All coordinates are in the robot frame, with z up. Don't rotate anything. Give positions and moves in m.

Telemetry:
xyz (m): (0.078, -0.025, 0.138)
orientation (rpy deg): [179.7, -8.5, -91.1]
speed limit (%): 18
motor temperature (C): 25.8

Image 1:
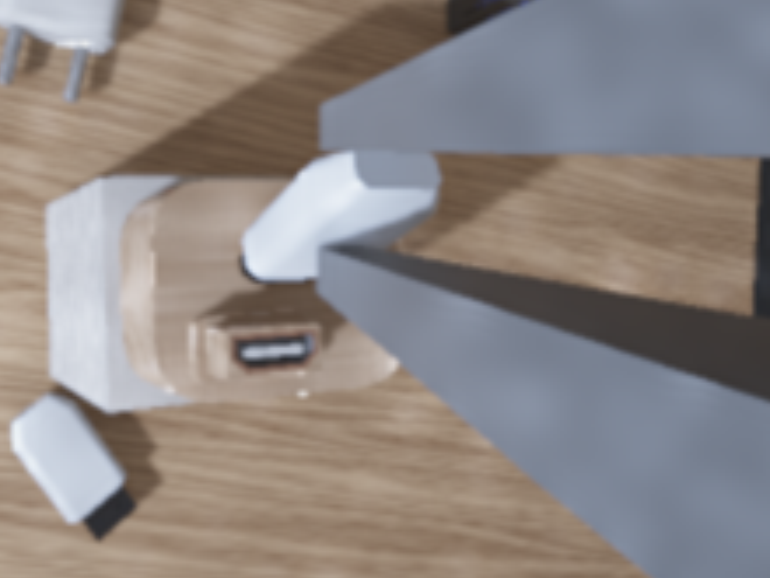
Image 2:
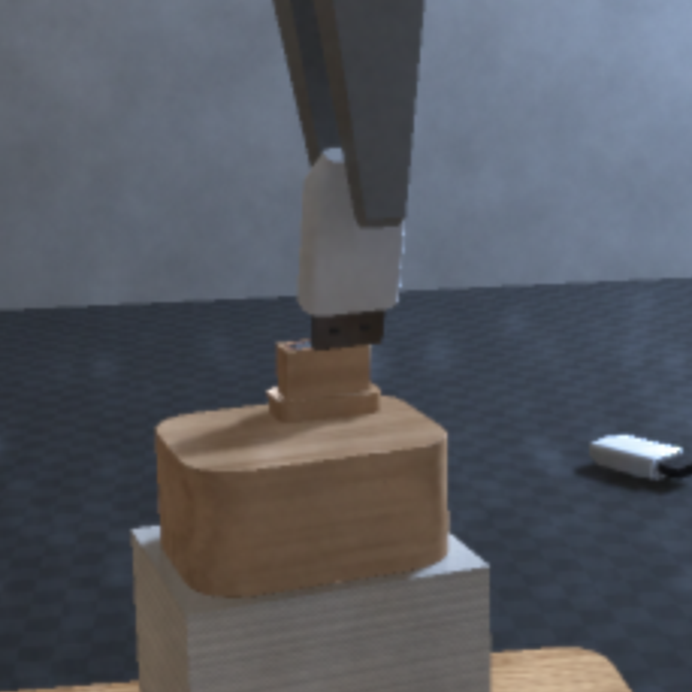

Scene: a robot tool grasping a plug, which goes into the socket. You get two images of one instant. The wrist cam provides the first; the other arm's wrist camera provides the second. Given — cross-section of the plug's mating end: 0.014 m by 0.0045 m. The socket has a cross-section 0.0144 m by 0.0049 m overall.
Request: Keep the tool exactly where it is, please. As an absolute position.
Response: (0.078, -0.025, 0.138)
